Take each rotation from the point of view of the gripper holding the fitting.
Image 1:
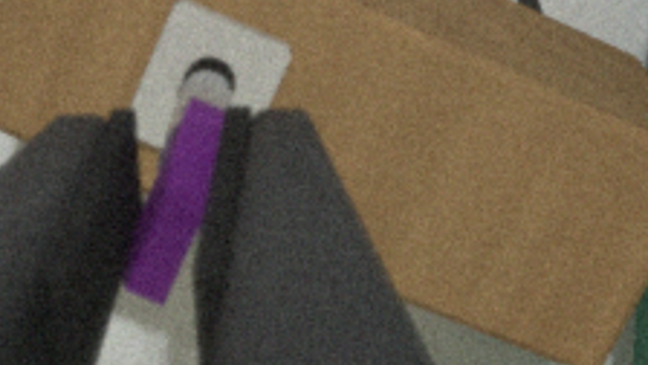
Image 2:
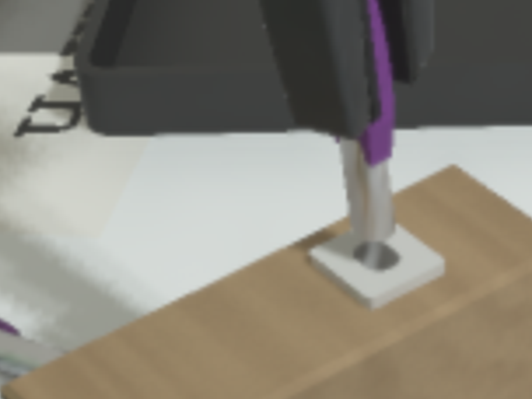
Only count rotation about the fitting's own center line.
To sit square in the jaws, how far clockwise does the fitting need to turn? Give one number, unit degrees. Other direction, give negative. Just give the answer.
-26

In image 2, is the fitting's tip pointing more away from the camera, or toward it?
away
